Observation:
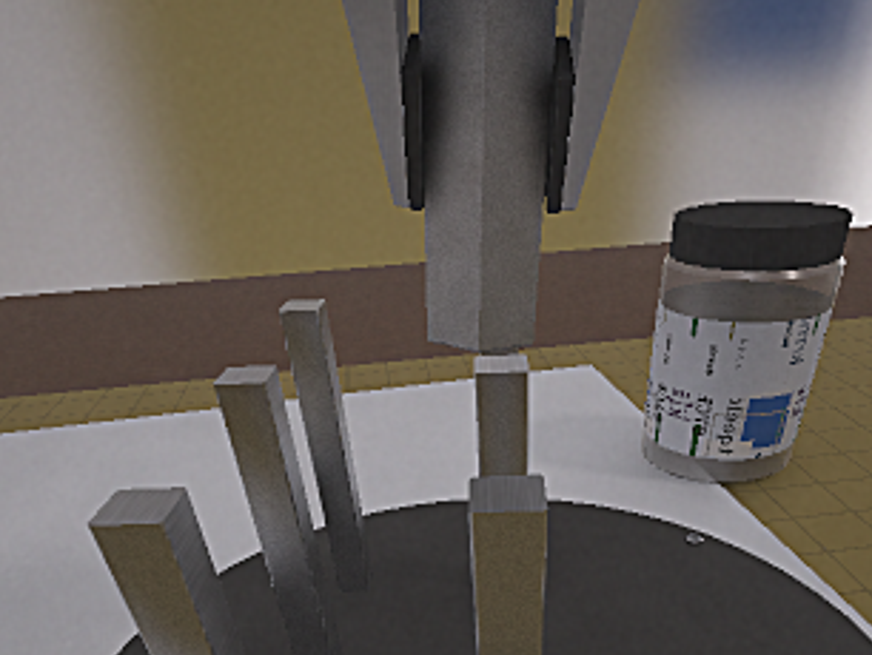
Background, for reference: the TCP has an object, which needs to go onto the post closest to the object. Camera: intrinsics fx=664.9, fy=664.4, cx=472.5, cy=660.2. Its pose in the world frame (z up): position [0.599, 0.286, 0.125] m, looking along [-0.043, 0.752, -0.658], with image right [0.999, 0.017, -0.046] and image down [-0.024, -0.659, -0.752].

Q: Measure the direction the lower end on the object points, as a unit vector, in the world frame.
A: [-0.06, 0.00, -1.00]
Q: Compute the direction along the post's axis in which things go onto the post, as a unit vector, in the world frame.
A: [0.00, 0.00, -1.00]
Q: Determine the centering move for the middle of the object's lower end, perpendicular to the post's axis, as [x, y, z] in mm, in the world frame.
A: [3.3, 1.1, 0.0]
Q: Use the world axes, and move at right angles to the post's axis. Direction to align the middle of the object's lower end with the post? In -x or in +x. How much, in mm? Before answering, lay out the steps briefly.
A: Move right ≈ 3.3 mm, along [1.00, 0.00, 0.00]
Move away from the camera ≈ 1.0 mm, along [0.00, 1.00, 0.00]
x: 3.3 × 1.0 + 1.0 × 0.0 = 3.3 mm
Final answer: +x, 3.3 mm
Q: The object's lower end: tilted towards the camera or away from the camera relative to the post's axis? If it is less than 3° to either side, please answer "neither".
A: neither
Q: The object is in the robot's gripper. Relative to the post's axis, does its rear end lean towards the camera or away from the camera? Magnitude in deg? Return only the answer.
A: 0°
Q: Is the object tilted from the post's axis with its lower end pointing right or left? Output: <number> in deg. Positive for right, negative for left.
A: -4
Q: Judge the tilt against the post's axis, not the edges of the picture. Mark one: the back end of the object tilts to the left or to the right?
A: right
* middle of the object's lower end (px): (481, 334)
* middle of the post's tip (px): (501, 363)
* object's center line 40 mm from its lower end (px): (489, 13)
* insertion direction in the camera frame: [0.05, 0.75, 0.66]
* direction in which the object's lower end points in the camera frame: [-0.02, 0.75, 0.66]
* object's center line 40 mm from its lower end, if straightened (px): (470, 13)
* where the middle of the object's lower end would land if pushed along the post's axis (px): (483, 366)
